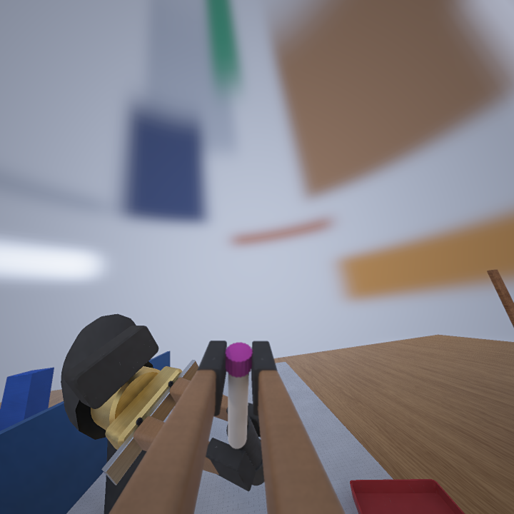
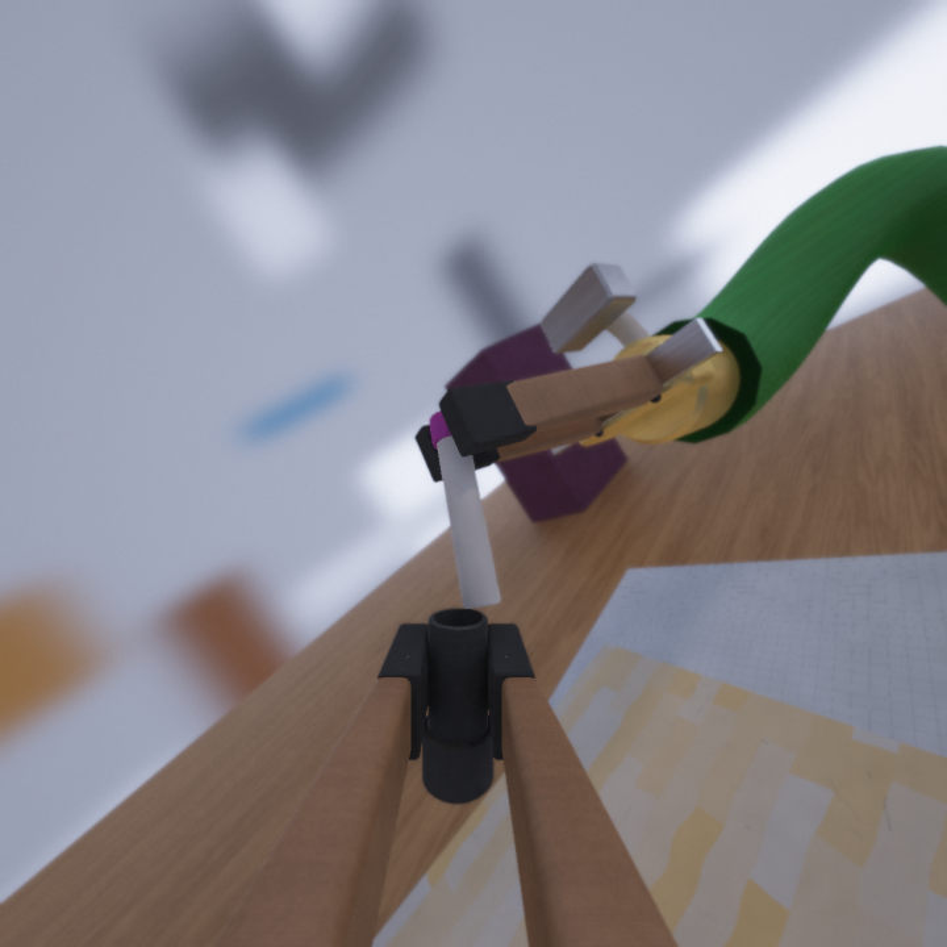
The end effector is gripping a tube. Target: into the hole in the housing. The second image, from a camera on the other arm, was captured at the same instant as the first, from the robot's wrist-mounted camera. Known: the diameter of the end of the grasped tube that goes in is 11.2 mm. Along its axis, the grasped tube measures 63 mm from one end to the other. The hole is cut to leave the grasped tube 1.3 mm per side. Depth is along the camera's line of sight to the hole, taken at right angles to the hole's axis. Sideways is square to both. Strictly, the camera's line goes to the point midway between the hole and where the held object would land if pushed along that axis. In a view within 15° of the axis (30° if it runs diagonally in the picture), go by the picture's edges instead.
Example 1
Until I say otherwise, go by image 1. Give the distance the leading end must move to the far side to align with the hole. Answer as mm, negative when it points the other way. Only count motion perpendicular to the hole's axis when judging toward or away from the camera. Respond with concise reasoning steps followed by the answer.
Image 1: leading end at (237, 438), hole at (238, 425)
Image 2: leading end at (482, 606), hole at (458, 617)
Let g be the gap along the axis, d the offset away from image 1's camera, and s the offset to the right in image 1
s ≈ -3.8 mm
In image 1 it looks -4.7 mm out along the axis: 0.61 g + 0.79 d + 0.01 s = -4.7
In image 2 it looks 3.0 mm out along the axis: 0.94 g - 0.27 d + 0.18 s = 3.0
Solving: g = 1.8 mm, d = -7.3 mm
Answer: 7.3

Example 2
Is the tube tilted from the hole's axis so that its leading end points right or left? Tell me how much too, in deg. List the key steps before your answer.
Leading end at (237, 438)
50 mm back along its center line: (238, 371)
If it were straight, that would be at (207, 376)
The difference has a component of 30.6 px right
At about 2.05 px/mm, that's 30.6 / 2.05 = 14.9 mm
Its tail end leans asin(14.9 / 50) = 17° that way, so its leading end points left
Answer: 17° left

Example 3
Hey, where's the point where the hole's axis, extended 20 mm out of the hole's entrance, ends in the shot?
(228, 403)

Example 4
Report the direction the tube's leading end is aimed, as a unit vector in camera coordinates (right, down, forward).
[-0.03, 0.97, 0.26]

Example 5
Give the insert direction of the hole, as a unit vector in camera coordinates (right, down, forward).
[0.30, 0.91, 0.27]

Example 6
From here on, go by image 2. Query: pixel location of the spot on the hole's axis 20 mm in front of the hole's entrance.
(458, 545)

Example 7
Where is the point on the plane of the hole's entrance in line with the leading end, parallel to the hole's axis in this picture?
(482, 612)

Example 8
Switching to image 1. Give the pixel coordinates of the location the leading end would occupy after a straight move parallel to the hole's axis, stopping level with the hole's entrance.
(238, 440)

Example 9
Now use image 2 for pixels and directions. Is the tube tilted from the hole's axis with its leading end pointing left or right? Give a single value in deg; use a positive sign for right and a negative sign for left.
10

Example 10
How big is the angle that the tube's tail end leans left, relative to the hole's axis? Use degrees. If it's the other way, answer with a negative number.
10

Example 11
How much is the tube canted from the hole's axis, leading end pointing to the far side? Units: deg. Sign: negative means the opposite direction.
-17

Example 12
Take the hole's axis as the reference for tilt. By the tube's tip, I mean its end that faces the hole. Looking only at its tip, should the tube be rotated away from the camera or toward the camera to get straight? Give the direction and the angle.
Away from the camera, 17°

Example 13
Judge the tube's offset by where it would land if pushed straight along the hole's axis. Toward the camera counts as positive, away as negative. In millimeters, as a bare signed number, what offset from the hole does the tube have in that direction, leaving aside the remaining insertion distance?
-4.2

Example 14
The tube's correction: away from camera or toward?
Toward the camera.
